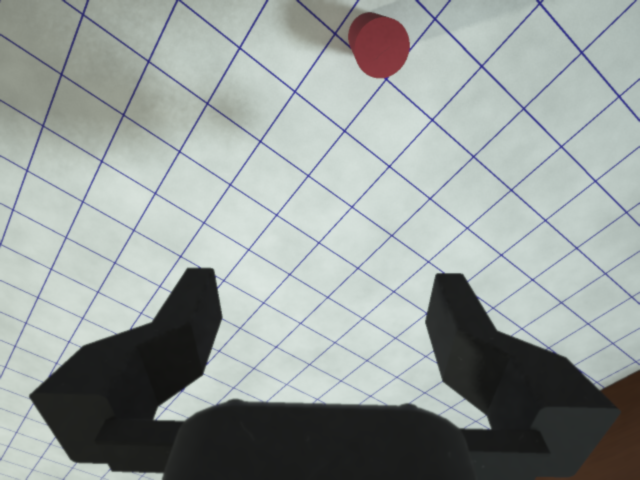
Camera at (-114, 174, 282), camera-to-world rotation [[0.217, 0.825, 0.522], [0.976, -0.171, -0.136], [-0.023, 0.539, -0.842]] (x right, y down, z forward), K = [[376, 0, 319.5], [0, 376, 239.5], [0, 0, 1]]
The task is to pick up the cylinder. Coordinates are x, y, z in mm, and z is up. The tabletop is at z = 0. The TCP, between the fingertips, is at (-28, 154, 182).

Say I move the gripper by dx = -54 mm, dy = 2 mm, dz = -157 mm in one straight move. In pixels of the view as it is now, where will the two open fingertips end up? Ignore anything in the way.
(253, 64) and (371, 65)

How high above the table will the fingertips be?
25 mm

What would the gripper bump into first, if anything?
The cylinder

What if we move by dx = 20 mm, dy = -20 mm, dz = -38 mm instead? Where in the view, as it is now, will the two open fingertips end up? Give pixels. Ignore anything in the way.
(213, 278) and (370, 281)

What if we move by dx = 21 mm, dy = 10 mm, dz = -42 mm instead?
(277, 265) and (435, 269)
